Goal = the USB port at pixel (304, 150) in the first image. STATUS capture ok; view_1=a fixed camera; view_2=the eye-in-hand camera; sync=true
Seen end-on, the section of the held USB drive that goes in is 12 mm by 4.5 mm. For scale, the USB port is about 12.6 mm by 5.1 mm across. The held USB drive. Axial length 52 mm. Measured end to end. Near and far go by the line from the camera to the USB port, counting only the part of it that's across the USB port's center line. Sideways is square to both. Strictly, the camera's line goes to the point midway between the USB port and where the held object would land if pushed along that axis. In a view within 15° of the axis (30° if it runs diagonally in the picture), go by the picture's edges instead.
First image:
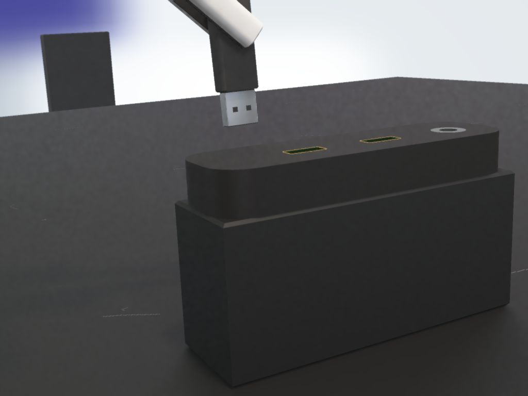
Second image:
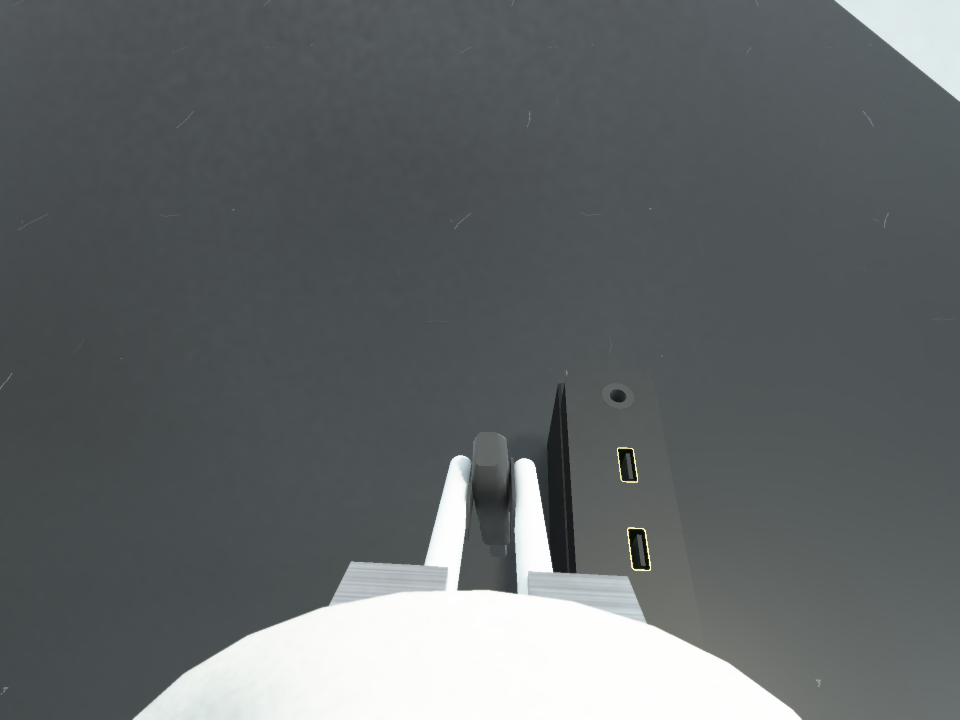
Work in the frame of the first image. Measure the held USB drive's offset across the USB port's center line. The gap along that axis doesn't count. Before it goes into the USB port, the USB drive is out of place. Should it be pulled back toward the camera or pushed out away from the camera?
Pulled back

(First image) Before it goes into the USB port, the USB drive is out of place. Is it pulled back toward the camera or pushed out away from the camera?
Pushed out

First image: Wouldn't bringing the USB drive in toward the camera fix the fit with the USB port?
Yes

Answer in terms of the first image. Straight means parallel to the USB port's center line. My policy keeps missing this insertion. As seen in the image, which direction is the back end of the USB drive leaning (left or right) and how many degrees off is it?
Left, 3 degrees

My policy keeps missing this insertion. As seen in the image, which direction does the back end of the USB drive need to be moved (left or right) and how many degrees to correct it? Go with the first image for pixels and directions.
Right, 3 degrees

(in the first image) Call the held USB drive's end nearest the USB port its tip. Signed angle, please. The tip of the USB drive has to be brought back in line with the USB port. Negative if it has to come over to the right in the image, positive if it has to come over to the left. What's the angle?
3°

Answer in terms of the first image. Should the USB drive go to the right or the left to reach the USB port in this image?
The right

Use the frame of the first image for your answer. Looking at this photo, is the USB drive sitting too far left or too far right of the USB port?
It's sitting too far left.

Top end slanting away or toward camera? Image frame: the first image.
away

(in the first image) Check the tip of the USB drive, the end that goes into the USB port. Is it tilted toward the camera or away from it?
Toward the camera
